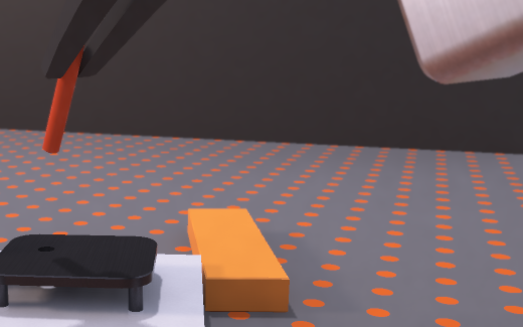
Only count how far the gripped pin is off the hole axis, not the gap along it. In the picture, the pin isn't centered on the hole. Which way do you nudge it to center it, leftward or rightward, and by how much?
Leftward, 2.9 mm
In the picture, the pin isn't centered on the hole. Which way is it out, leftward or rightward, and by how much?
Rightward, 2.9 mm
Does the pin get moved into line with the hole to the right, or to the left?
left
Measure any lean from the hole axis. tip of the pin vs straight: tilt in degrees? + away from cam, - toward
+16.9°
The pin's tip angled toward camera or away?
away
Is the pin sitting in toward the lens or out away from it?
out
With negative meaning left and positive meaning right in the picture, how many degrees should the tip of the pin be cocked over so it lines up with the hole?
13.7°
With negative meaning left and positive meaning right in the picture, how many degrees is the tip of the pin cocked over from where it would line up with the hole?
-13.7°
